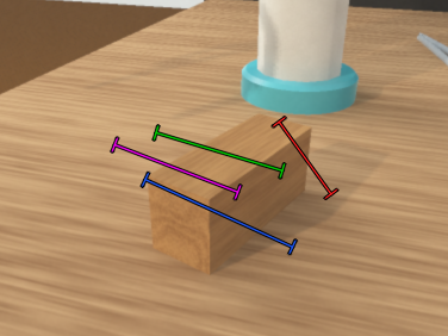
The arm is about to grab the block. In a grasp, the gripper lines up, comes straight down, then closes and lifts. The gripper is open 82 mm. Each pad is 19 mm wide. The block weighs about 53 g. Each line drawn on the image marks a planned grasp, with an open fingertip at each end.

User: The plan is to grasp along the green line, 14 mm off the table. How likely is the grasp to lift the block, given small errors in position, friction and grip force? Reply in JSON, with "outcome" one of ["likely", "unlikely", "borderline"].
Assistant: {"outcome": "unlikely"}
